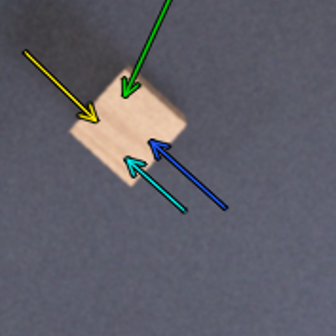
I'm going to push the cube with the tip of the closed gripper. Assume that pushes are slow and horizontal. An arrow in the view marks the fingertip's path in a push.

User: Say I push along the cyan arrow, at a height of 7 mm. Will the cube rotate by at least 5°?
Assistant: Yes.
